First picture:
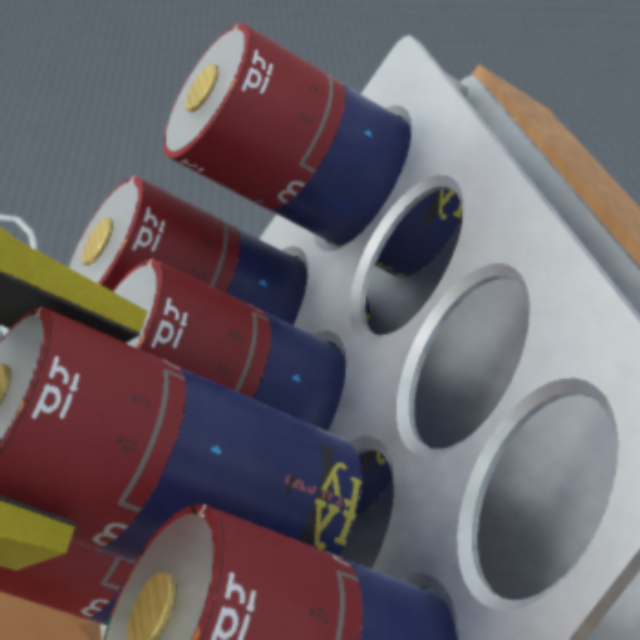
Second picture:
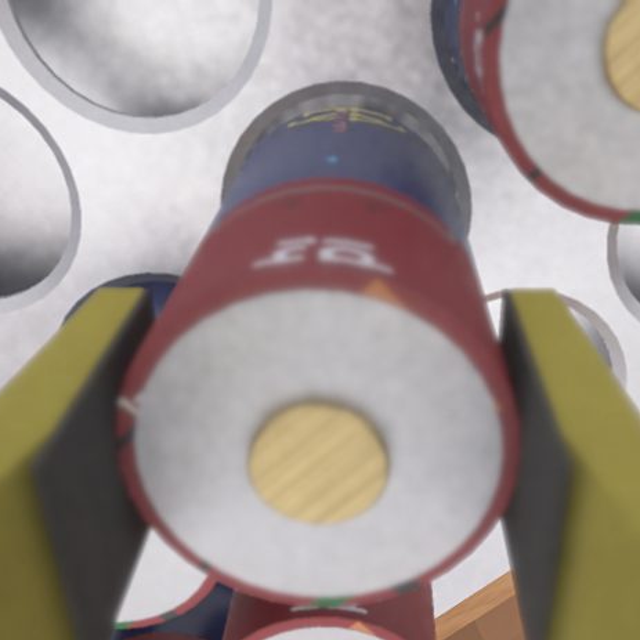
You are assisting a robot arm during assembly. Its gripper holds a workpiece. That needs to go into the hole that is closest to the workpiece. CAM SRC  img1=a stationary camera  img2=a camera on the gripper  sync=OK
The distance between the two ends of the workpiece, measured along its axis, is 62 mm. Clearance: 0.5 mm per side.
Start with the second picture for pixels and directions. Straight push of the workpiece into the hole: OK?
Yes. It's lined up and straight, so guide it straight in.
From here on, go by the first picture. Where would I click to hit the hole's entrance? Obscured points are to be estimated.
(331,532)
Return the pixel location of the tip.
(308,523)
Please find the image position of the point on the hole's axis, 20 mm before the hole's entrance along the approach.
(239,496)
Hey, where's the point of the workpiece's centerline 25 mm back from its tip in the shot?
(189,476)
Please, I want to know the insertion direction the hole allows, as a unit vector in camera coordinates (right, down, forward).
[0.73, 0.44, 0.53]
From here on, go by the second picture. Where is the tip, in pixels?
(345,226)
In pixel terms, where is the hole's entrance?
(346,215)
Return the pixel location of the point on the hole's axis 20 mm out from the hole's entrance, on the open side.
(341,261)
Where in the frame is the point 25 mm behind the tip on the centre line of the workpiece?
(338,292)
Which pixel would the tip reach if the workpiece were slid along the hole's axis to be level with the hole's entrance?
(346,215)
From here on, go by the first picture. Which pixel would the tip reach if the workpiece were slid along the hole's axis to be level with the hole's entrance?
(331,532)
